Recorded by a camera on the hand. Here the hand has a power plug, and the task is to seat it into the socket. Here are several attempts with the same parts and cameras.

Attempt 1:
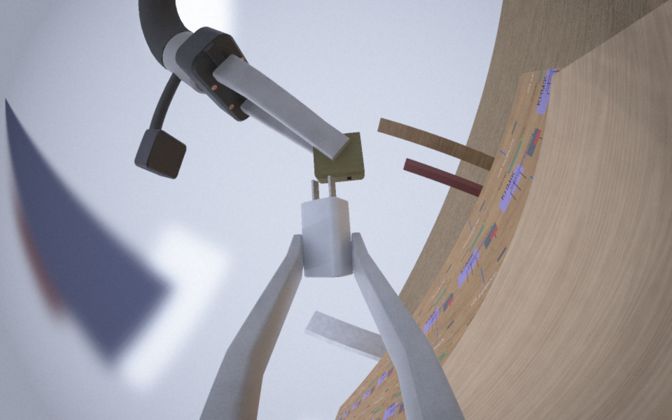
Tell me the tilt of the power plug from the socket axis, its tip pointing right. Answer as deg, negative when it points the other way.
1
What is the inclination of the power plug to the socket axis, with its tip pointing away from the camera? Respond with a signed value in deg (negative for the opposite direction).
1
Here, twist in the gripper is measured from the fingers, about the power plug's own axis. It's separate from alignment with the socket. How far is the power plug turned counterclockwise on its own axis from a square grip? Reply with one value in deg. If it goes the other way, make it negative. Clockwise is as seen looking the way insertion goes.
31

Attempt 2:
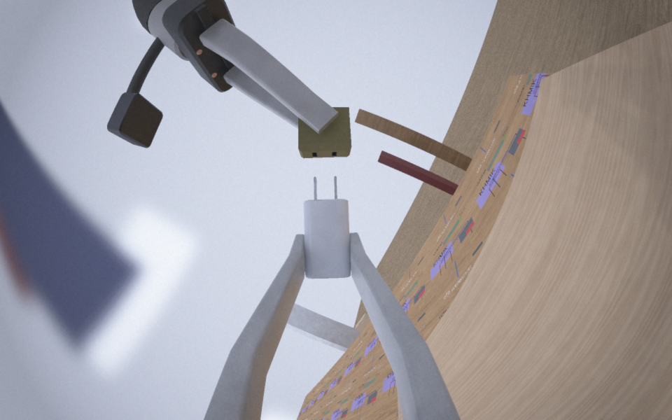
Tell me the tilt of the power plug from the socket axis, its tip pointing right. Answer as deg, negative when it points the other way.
0
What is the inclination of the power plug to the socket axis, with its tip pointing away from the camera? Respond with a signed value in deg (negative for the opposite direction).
0
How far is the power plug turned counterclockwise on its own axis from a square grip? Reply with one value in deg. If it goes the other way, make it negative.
0
